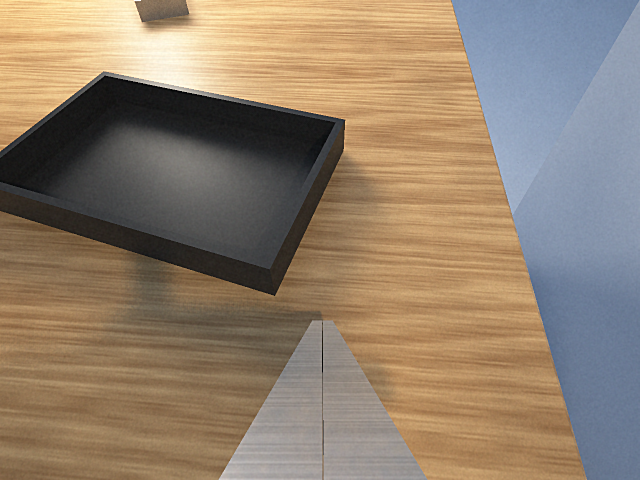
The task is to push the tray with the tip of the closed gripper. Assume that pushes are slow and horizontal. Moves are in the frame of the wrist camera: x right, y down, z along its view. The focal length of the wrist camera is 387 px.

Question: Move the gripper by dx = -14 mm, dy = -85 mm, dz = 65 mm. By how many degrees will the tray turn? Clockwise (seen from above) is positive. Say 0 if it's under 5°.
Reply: -15

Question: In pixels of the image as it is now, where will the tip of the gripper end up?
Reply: (296, 148)

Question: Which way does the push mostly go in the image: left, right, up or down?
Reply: up

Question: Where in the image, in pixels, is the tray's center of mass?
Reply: (176, 169)

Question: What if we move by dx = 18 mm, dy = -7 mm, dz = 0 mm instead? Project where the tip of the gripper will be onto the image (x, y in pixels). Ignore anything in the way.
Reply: (368, 311)

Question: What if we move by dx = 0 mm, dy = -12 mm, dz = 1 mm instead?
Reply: (322, 297)

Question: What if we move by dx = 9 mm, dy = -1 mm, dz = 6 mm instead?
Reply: (345, 323)

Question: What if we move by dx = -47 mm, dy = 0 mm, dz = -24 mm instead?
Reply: (176, 346)

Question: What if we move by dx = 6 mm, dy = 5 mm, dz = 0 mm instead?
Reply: (339, 343)
